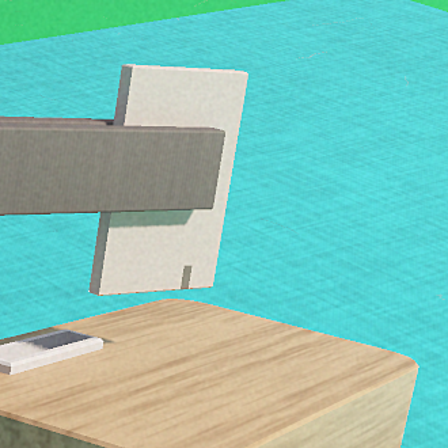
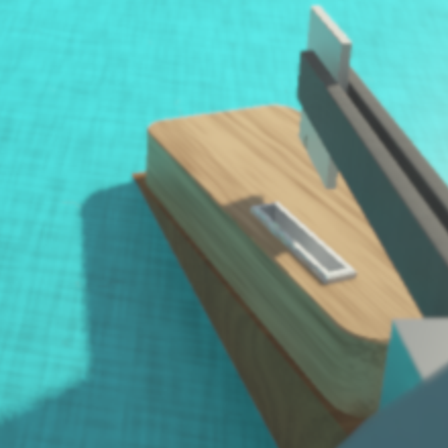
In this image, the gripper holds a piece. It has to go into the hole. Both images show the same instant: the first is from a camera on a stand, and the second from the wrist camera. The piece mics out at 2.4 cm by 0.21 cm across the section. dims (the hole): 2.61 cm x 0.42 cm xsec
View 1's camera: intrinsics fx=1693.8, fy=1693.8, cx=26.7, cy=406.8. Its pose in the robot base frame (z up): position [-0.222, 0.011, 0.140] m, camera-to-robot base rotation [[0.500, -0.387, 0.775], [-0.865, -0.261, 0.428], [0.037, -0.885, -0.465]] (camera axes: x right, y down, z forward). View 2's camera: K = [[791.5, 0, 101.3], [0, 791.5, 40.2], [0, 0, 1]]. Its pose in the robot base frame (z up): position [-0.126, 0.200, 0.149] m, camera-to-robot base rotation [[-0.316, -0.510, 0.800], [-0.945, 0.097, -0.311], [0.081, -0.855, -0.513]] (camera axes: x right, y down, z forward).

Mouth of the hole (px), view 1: (39, 345)
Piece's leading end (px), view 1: (152, 290)
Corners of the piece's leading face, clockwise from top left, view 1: (88, 292), (202, 284), (212, 287), (98, 296)
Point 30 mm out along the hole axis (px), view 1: (74, 137)
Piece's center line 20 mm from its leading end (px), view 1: (173, 153)
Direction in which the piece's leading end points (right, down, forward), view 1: [-0.13, 0.95, 0.28]
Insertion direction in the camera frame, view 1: [-0.16, 0.95, 0.26]
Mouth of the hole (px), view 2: (300, 235)
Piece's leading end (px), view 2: (316, 161)
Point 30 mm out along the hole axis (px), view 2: (311, 99)
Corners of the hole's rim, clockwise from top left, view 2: (259, 207), (275, 204), (347, 268), (328, 272)
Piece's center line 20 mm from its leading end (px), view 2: (324, 77)
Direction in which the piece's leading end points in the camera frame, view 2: [0.00, 0.94, 0.33]
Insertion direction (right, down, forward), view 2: [0.00, 0.95, 0.30]
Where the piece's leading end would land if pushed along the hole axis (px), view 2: (312, 200)
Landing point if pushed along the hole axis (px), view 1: (140, 352)
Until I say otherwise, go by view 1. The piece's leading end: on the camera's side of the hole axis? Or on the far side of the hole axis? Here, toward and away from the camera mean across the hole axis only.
Far side
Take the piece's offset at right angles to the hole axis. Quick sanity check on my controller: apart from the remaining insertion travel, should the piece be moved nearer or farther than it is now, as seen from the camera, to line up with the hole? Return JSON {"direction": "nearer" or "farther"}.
{"direction": "nearer"}
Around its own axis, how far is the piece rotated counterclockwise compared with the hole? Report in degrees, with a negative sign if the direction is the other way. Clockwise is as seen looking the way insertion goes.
-19.0
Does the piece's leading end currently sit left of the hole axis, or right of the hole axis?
Right
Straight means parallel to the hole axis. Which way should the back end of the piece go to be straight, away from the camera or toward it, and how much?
Away from the camera, 1.6 degrees.
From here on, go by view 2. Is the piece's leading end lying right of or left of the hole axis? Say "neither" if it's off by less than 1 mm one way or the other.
Right
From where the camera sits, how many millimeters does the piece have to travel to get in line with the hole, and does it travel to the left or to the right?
2 mm, to the left
